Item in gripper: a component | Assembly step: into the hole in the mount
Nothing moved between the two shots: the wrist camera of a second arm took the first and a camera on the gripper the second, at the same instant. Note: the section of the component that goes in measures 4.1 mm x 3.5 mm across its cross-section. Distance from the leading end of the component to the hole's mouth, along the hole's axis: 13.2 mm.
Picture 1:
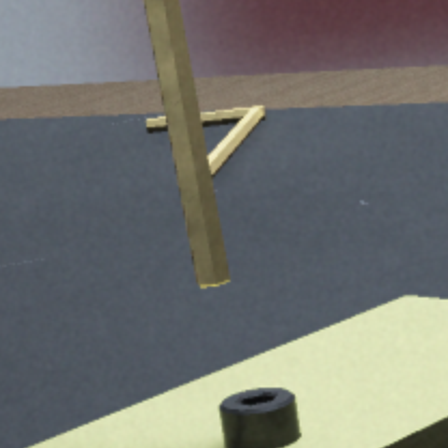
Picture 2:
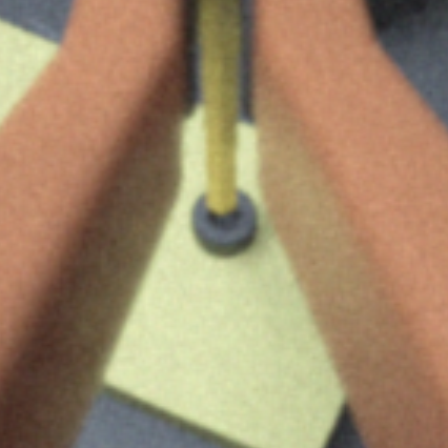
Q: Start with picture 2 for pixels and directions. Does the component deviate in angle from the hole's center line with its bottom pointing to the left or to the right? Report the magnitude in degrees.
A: 0°

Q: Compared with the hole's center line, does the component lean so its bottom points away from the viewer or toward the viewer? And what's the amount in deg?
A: away, 2°

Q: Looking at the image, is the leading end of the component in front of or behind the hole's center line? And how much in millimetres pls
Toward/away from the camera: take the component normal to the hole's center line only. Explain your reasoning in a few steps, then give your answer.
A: Picture 2: bottom at (221, 198), hole at (224, 214)
Picture 1: bottom at (213, 283), hole at (256, 398)
Let g be the gap along the axis, d the offset away from picture 2's camera, and s the offset to the right in picture 2
s ≈ -0.4 mm
In picture 2 it looks 1.9 mm out along the axis: 0.37 g + 0.93 d = 1.9
In picture 1 it looks 13.1 mm out along the axis: 0.96 g - 0.12 d - 0.26 s = 13.1
Solving: g = 13.1 mm, d = -3.2 mm
Final answer: in front, 3.2 mm

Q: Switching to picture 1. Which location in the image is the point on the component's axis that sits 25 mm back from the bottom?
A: (171, 54)

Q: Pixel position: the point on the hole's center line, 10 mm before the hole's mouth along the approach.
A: (243, 311)

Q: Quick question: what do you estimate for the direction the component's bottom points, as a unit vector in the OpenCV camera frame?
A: [0.16, 0.95, 0.25]

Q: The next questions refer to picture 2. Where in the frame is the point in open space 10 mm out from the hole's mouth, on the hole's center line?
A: (224, 184)

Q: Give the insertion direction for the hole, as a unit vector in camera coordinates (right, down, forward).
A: [0.00, 0.58, 0.82]

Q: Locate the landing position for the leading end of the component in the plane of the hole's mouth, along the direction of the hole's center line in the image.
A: (221, 237)

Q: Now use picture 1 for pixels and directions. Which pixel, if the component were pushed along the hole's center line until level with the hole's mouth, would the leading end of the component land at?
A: (231, 397)
